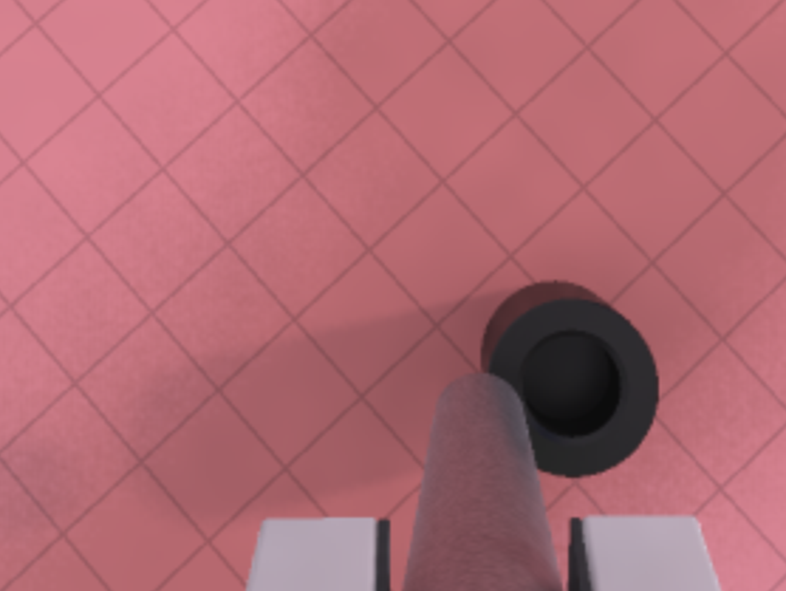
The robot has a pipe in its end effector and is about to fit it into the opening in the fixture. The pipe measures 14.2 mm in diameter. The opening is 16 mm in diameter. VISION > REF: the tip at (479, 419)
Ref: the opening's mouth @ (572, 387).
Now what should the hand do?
Shift the pipe 15.3 mm right and 3.8 mm up in the image. Then guide it straight in.
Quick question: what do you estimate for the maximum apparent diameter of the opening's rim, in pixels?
102
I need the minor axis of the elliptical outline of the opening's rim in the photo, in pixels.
98
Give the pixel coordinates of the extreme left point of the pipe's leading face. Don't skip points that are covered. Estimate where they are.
(433, 419)
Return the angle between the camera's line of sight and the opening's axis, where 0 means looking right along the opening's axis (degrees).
10
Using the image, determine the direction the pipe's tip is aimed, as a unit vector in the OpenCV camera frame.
[0.02, 0.17, 0.99]
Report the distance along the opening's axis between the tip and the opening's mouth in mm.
Can't tell exactly from nearly end-on: probably 0 to 13 mm. A side view would help.
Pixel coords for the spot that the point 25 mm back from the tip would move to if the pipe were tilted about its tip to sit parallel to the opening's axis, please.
(483, 451)
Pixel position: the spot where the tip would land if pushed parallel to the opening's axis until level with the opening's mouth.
(478, 411)
